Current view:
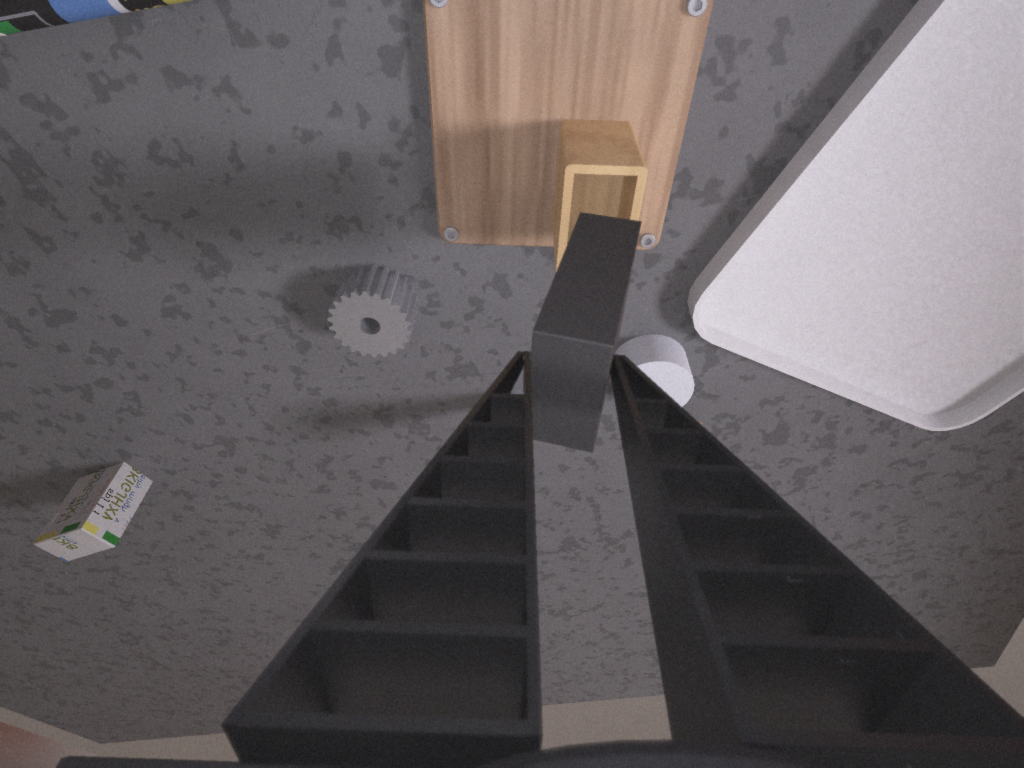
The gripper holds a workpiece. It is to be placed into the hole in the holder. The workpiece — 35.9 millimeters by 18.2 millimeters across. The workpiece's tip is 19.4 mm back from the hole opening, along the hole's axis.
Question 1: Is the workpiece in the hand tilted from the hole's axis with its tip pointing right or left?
Right
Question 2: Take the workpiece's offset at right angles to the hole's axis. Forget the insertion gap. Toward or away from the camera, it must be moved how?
Toward the camera
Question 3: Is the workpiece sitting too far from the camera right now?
Yes
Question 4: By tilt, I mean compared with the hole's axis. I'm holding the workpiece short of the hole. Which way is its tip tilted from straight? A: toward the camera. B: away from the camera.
B
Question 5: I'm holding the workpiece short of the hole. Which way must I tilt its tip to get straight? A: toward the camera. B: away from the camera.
A
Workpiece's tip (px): (602, 269)
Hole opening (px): (598, 229)
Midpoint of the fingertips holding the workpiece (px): (570, 361)
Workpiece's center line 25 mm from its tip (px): (589, 313)
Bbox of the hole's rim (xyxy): [563, 173, 638, 277]
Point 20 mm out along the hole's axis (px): (603, 261)
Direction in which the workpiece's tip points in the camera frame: [0.26, -0.65, 0.71]
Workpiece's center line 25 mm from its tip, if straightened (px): (610, 317)
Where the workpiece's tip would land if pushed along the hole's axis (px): (597, 237)
